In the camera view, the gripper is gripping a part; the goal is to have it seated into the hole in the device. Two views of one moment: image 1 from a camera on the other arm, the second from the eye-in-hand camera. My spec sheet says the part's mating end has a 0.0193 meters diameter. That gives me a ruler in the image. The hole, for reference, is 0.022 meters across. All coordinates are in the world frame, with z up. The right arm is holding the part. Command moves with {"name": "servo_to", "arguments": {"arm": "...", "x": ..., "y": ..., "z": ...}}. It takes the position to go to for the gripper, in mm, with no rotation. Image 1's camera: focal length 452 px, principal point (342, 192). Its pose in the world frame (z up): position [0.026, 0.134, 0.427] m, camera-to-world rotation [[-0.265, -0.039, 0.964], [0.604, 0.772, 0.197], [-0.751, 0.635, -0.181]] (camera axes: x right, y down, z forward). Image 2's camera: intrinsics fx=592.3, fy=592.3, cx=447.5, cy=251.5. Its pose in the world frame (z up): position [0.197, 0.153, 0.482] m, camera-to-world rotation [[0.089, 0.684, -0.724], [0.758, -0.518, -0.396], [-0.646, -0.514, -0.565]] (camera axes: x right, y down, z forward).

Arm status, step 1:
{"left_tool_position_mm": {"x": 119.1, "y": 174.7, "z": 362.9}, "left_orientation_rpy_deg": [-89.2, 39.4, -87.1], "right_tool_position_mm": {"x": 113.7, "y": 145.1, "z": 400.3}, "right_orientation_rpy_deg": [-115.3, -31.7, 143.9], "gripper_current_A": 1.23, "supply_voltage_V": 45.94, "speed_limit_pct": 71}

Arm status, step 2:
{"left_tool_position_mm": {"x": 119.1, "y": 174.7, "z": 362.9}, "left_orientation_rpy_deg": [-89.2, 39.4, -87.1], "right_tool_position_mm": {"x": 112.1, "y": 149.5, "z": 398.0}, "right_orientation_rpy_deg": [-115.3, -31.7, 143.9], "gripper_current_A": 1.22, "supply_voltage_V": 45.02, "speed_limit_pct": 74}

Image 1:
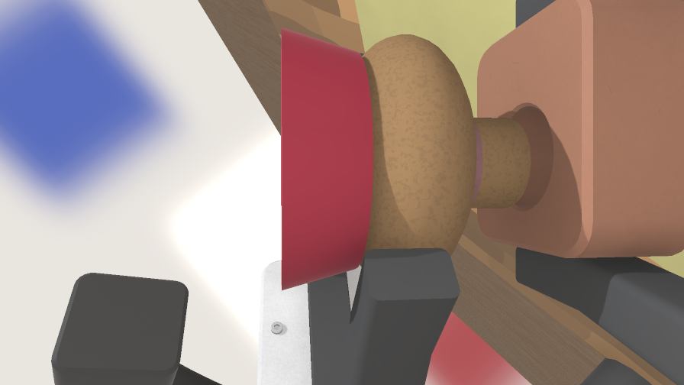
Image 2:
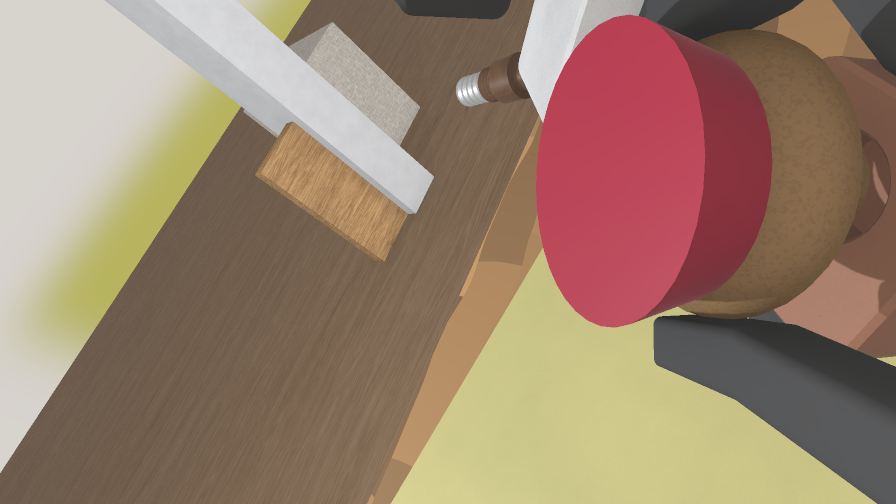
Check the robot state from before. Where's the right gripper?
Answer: {"x": 112.1, "y": 149.5, "z": 398.0}
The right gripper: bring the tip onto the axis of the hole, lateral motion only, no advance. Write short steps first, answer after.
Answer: Now at {"x": 112.1, "y": 149.5, "z": 398.0}
Move by {"x": -0.2, "y": -1.0, "z": -0.8}
x: 112.1 - 0.2 = 111.9
y: 149.5 - 1.0 = 148.5
z: 398.0 - 0.8 = 397.2
=> {"name": "servo_to", "arguments": {"arm": "right", "x": 111.9, "y": 148.5, "z": 397.2}}
